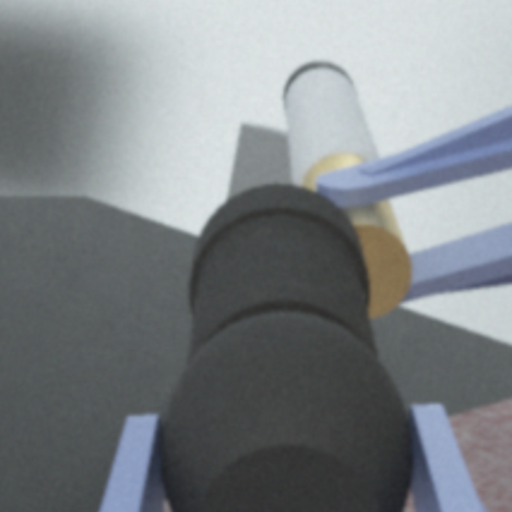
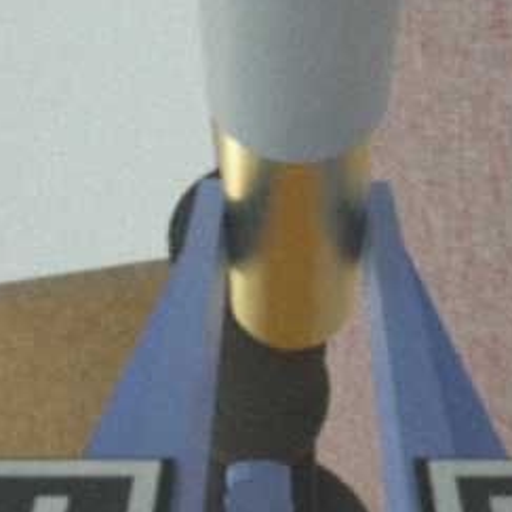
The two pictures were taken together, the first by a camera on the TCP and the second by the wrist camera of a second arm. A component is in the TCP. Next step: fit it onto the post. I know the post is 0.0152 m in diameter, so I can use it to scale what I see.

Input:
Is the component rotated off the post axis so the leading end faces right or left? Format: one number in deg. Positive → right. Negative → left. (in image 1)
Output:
0
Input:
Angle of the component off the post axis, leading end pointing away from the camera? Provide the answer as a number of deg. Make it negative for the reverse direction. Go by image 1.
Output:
1
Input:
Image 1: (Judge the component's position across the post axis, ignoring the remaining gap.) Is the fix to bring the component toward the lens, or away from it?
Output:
Away from the lens, 5.8 mm.
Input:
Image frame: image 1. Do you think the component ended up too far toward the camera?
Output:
Yes
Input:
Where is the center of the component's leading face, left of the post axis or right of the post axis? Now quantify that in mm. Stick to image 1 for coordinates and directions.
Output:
Left, 11.6 mm
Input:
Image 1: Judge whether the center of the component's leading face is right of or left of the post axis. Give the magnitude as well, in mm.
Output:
Left, 11.6 mm
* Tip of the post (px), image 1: [361, 273]
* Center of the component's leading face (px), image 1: [278, 264]
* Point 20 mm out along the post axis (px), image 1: [373, 325]
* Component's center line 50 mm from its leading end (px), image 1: [284, 424]
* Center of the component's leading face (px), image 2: [257, 233]
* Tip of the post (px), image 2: [293, 290]
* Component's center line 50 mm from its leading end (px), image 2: [258, 381]
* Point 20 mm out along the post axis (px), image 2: [291, 358]
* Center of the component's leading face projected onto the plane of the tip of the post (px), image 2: [256, 204]
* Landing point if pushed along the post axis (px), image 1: [277, 247]
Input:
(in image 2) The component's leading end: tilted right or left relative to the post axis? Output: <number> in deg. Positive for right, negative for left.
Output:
1
